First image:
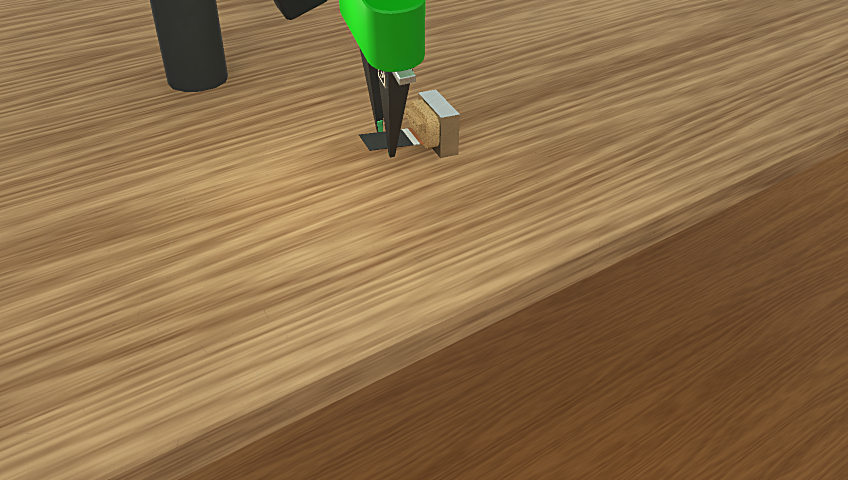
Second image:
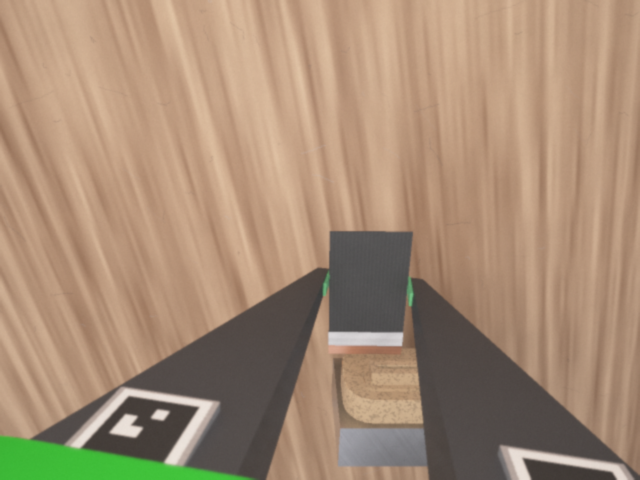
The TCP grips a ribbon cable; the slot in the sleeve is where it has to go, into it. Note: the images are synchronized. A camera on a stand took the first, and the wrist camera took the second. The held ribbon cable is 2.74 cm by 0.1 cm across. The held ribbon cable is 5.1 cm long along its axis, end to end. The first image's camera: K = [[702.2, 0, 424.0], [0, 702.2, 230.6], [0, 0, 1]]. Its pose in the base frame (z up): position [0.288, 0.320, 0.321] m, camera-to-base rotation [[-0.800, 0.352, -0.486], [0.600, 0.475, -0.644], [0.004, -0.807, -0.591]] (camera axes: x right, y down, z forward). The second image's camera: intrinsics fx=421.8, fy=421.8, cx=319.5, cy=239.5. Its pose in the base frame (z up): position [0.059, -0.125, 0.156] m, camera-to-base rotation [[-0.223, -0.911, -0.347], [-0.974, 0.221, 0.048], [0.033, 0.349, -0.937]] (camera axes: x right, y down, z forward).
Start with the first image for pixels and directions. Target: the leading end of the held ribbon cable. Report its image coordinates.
(417, 135)

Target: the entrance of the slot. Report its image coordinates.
(411, 119)

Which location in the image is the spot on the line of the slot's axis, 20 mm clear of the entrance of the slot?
(390, 123)

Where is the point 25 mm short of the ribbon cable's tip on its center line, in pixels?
(391, 139)

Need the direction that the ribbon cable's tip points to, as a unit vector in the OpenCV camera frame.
[0.91, -0.17, 0.39]

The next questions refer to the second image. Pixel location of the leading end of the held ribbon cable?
(364, 353)

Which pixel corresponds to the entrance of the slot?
(416, 367)

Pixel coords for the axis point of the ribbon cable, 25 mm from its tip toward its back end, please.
(367, 297)

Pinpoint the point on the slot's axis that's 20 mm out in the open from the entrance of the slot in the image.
(422, 319)

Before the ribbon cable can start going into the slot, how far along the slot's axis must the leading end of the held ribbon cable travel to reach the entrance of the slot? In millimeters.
1.2 mm

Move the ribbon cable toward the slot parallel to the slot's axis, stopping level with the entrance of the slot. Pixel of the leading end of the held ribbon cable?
(364, 355)

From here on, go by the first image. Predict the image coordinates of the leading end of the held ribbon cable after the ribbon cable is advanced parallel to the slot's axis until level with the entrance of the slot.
(419, 135)

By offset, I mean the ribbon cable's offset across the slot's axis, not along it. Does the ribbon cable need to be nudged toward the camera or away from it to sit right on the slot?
Away from it

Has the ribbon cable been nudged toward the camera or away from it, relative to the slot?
Toward it

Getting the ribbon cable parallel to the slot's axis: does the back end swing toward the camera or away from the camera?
Away

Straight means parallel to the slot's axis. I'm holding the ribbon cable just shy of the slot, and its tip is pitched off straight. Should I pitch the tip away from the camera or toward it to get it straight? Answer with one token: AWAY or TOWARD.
TOWARD

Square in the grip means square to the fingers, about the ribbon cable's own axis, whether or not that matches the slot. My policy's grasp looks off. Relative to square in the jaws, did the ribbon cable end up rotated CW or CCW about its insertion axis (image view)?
CCW

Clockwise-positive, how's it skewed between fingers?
-7.6°

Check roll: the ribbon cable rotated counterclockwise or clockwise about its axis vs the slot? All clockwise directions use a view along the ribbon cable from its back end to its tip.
Clockwise

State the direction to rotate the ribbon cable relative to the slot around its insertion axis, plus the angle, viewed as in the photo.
counterclockwise, 3.1°

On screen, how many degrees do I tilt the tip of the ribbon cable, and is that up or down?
3.4°, up

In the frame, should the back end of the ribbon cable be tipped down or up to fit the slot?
down

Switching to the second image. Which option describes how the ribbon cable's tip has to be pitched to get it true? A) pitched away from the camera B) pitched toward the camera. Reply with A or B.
B

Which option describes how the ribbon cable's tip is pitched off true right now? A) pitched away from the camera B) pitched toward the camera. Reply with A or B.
A
